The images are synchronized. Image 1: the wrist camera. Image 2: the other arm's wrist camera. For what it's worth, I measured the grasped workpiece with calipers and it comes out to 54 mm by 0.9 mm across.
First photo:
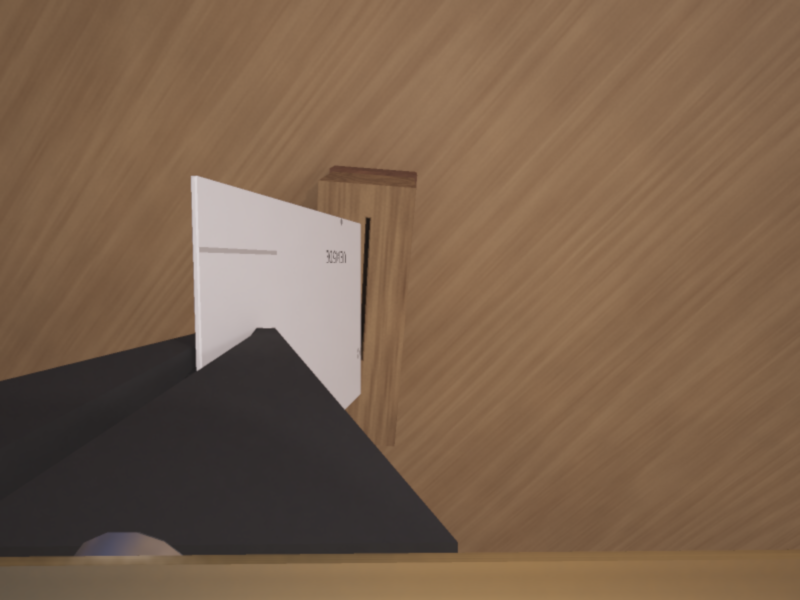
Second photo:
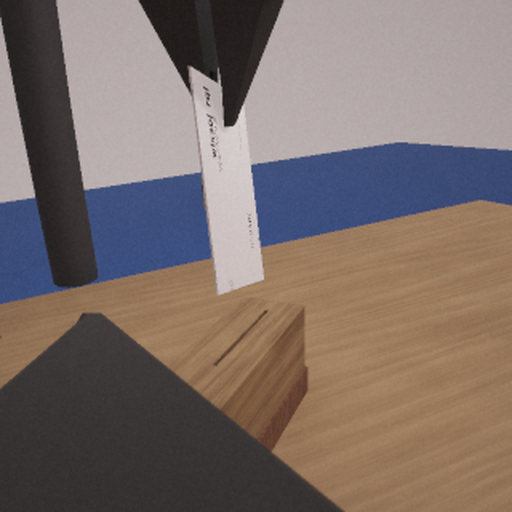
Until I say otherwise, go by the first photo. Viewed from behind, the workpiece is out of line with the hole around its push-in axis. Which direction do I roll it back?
Clockwise

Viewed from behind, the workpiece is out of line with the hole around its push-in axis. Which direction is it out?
Counterclockwise

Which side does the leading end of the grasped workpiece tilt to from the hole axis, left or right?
Right

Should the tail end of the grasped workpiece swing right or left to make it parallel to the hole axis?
Right

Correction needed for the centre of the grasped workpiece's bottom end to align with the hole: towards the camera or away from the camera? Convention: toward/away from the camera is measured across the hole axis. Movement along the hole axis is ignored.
Away

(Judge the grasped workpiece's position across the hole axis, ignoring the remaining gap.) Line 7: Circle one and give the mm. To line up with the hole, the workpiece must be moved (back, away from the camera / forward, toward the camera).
Back, away from the camera, 2.1 mm

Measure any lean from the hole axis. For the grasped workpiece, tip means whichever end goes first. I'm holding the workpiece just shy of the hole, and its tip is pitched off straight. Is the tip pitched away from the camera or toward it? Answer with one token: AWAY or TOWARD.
AWAY

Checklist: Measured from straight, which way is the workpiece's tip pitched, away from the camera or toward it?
The tip is pitched 12° away from the camera.
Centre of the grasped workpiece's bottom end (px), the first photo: (359, 309)
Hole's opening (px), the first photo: (363, 293)
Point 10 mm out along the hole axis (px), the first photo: (361, 302)
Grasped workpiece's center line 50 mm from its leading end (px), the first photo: (297, 332)
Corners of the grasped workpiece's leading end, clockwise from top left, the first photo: (358, 228), (360, 228), (360, 389), (357, 389)
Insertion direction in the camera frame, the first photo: [0.00, -0.34, 0.94]
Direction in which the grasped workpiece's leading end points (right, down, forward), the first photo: [0.18, -0.08, 0.98]
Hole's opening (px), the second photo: (243, 334)
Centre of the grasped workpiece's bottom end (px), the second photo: (243, 286)
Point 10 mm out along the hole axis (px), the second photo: (242, 314)
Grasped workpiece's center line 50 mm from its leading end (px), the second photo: (229, 170)
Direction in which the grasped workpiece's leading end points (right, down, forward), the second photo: [0.13, 0.99, 0.07]
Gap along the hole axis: 2.25 cm
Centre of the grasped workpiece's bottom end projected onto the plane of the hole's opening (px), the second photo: (245, 332)
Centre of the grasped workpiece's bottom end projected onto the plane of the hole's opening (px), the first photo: (364, 287)

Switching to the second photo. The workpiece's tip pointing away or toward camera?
toward

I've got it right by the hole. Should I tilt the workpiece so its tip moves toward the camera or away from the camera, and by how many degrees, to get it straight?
Tip away from the camera, 18°
